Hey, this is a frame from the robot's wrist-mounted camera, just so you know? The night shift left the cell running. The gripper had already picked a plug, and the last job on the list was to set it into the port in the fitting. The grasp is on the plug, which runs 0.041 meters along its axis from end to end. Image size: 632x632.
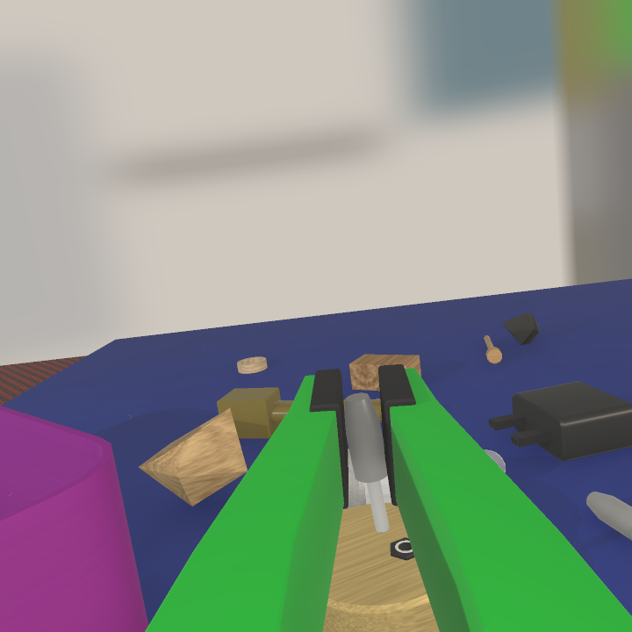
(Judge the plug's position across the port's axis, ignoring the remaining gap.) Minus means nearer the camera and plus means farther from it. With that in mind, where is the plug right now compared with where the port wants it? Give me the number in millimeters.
-8 mm
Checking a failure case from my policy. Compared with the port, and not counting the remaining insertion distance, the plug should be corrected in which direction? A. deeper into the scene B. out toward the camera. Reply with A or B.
A
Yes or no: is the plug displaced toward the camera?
Yes
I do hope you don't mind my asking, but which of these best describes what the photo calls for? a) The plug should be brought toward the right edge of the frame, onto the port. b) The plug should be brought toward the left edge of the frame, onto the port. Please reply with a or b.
a
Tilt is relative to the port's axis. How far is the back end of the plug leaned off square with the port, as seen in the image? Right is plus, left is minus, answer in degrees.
-4°
